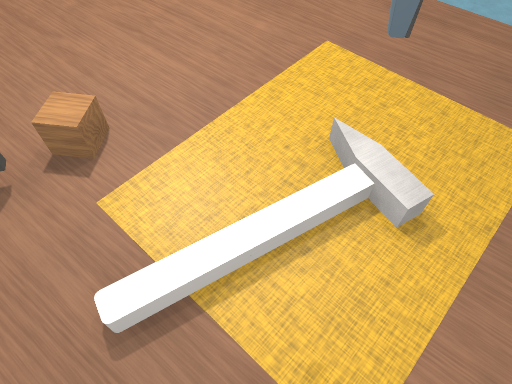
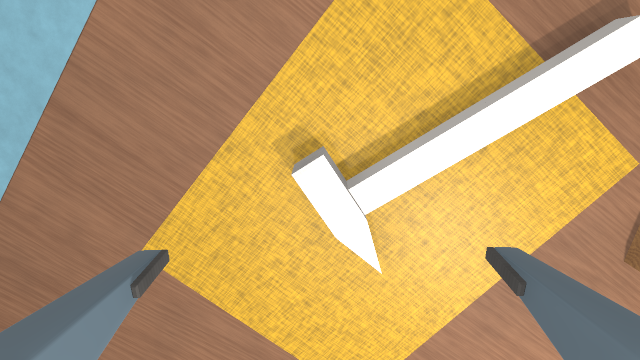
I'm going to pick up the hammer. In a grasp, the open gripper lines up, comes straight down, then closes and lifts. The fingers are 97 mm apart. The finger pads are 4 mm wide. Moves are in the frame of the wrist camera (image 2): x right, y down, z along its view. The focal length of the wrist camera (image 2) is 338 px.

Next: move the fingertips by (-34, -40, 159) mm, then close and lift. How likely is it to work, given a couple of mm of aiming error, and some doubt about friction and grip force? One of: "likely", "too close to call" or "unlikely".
unlikely

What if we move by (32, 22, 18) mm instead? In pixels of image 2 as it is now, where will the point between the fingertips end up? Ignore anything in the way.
(413, 304)

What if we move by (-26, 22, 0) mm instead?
(241, 324)
